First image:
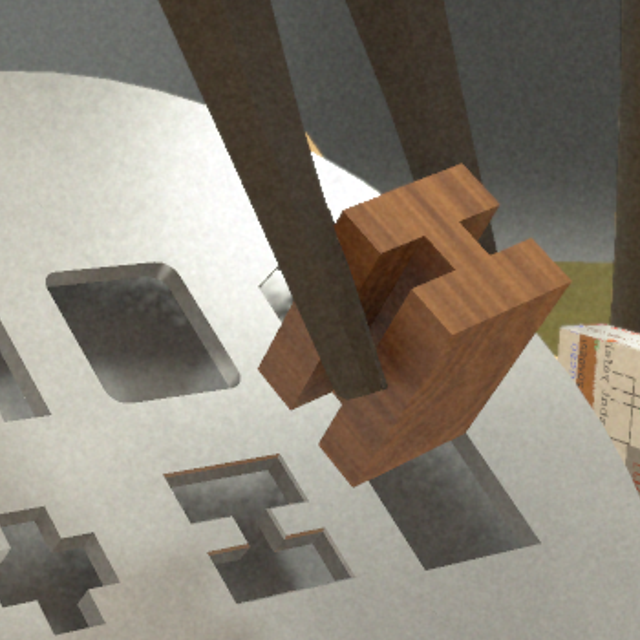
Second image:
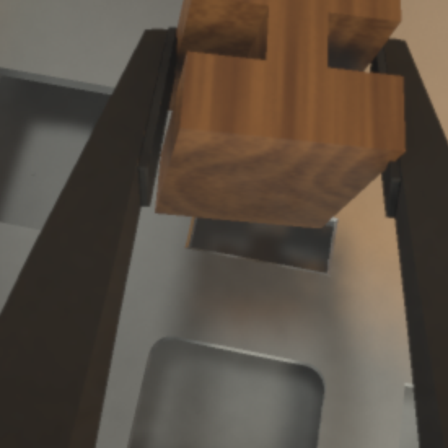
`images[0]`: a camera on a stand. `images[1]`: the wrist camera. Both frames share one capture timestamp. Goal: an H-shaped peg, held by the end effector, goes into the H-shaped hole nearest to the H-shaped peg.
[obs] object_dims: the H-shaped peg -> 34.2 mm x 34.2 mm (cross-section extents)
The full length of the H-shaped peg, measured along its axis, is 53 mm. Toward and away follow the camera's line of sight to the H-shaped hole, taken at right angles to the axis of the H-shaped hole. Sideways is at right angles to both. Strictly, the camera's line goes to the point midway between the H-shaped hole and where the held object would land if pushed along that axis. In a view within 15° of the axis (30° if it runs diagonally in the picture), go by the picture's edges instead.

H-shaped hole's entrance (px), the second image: (270, 191)
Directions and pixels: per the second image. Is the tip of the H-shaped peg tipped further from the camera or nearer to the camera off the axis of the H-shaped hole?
further
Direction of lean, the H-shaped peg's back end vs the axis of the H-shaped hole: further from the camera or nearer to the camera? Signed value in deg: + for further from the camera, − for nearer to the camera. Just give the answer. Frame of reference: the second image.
-2
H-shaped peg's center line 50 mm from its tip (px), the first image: (450, 256)
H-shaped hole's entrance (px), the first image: (259, 526)
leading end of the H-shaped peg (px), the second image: (243, 140)
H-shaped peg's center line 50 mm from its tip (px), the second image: (293, 44)
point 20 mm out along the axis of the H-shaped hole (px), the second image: (271, 166)
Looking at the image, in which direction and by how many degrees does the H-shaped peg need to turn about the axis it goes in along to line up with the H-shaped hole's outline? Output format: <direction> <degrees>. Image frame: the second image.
clockwise 8
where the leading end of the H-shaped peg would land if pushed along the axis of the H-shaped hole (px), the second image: (245, 197)
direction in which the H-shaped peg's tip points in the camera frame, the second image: [-0.18, 0.44, 0.88]
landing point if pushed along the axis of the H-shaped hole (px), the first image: (271, 512)
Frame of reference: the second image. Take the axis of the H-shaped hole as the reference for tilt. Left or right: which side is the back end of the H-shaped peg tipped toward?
Right
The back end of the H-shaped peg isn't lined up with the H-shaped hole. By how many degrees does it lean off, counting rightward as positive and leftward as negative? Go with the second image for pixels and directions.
+10°
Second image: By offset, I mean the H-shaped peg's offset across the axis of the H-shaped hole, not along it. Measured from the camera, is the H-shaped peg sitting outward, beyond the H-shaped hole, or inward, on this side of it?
Inward
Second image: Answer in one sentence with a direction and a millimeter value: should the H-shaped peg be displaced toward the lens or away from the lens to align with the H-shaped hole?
It should be displaced 1.8 mm away from the lens.
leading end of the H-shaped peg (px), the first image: (361, 401)
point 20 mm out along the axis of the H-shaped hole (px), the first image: (299, 475)
